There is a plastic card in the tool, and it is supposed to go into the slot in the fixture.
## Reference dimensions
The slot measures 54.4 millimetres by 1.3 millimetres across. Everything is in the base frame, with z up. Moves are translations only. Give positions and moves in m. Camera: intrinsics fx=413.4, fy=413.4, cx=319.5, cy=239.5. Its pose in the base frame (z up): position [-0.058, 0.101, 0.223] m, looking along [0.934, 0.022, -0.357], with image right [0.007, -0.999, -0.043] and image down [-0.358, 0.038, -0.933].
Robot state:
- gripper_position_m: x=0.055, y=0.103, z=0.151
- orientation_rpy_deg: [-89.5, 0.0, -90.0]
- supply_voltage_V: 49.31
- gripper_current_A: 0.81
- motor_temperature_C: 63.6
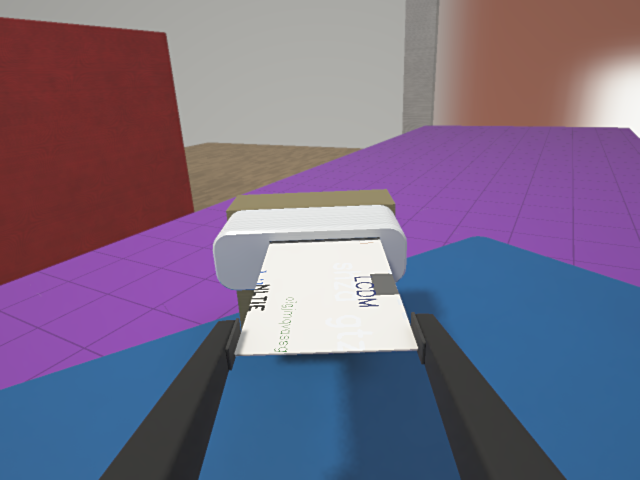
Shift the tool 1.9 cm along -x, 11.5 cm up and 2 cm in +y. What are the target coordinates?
x=0.036, y=0.123, z=0.266

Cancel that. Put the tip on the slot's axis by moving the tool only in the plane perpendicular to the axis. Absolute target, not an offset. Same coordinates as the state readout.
x=0.055, y=0.103, z=0.151
